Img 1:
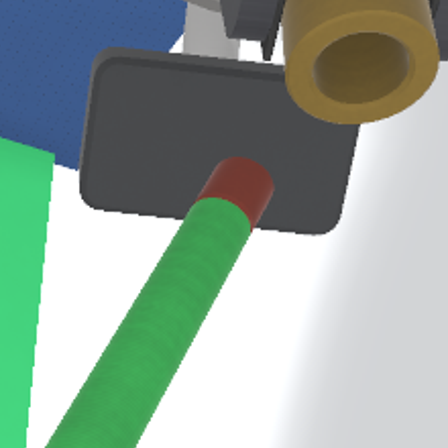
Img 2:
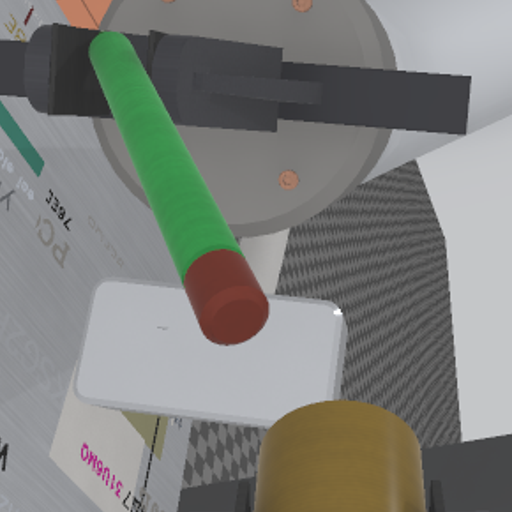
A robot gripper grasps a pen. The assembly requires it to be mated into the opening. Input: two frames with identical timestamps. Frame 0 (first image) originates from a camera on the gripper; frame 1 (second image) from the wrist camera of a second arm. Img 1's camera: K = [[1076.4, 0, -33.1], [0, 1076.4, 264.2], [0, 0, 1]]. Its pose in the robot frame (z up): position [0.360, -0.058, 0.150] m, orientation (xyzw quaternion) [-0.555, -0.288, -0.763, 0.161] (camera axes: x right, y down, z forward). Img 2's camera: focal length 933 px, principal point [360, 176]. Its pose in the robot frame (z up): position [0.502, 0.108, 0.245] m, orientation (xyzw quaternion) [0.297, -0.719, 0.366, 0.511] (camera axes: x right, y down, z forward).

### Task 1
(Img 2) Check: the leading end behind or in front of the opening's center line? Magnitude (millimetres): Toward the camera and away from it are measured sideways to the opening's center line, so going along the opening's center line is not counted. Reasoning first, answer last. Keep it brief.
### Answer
Leading end at [237, 321], opening at [340, 454]
Gap along the axis ≈ 6.8 mm
Pushed straight in, it lands at [231, 367]
Its miss has a component of 81.7 px toward the viewer
Scale that way ≈ 6.84 px/mm
Offset = 81.7 / 6.84 = 11.9 mm
Answer: 11.9 mm in front
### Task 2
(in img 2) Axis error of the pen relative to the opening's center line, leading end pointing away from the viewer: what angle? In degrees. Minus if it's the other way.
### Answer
-6
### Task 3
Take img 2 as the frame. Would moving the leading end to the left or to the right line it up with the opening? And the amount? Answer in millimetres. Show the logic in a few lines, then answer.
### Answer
Leading end at [237, 321], opening at [340, 454]
Gap along the axis ≈ 6.8 mm
Pushed straight in, it lands at [231, 367]
Its miss has a component of 114.3 px to the left
Scale that way ≈ 9.71 px/mm
Offset = 114.3 / 9.71 = 11.8 mm
Answer: 11.8 mm right
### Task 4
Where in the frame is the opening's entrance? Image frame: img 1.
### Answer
[361, 72]
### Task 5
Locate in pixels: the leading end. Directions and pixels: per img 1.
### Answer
[245, 178]
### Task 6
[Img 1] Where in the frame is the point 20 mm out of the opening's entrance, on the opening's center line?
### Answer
[377, 193]
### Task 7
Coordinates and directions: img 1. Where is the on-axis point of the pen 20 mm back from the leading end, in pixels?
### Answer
[187, 279]
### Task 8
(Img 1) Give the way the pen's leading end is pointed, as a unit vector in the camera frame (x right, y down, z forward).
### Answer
[0.49, -0.62, 0.61]
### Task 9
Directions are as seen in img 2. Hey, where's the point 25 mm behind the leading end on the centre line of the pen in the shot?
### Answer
[184, 208]
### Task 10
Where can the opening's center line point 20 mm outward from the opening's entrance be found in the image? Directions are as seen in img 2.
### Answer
[340, 328]
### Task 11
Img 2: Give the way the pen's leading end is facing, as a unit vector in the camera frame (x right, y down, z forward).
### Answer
[0.38, 0.45, -0.81]
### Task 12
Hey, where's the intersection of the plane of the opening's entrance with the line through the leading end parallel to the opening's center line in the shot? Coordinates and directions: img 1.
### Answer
[244, 140]
